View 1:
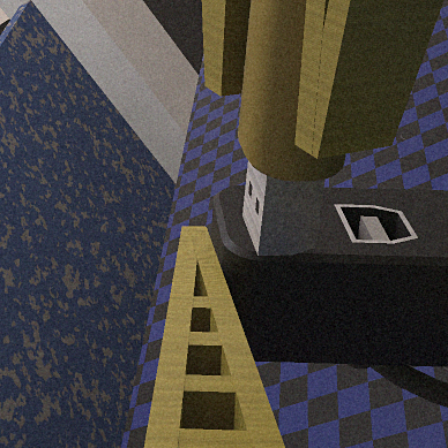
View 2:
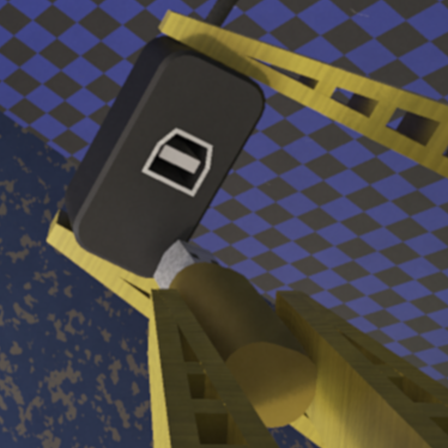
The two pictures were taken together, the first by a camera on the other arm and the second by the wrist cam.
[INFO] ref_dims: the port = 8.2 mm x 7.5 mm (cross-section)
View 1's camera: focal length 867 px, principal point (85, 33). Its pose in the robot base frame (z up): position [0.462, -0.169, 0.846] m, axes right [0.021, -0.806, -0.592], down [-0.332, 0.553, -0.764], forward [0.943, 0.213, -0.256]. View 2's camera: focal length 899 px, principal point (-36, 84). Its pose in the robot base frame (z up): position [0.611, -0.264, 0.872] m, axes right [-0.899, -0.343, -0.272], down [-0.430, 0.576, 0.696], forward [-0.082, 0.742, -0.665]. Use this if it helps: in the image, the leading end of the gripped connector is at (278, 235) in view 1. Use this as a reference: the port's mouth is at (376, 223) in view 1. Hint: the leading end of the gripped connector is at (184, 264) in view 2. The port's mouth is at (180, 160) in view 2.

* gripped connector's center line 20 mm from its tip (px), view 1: (296, 91)
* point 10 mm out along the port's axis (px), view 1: (385, 156)
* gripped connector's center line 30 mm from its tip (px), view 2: (252, 363)
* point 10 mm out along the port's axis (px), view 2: (195, 179)
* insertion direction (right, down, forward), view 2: [0.01, -0.21, 0.98]
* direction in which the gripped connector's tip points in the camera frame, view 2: [-0.06, -0.24, 0.97]
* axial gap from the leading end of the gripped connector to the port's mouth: 2.8 mm
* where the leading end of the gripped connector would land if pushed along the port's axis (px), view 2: (180, 257)
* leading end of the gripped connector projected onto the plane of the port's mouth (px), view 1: (276, 255)

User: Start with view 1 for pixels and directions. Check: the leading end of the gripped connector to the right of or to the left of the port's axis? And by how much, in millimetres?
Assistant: left, 11.6 mm

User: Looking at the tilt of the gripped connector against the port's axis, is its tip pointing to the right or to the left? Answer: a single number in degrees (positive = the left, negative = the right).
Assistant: 1.4

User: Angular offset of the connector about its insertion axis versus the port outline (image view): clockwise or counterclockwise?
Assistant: counterclockwise

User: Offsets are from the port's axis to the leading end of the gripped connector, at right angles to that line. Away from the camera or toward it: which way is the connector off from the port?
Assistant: toward

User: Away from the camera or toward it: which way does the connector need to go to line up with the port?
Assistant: away

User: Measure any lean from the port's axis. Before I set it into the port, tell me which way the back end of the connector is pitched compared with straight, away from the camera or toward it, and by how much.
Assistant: Toward the camera by 4.2°

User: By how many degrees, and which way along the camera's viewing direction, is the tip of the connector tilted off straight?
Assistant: 4.2° away from the camera
